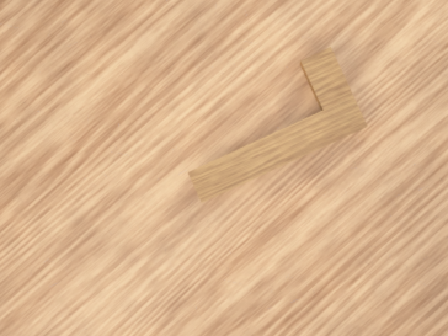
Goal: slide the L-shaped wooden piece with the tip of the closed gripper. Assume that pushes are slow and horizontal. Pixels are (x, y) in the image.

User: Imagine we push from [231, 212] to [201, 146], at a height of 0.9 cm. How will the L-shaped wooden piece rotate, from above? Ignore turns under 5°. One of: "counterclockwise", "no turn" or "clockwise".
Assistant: clockwise

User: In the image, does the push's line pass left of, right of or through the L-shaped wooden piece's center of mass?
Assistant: Left of it
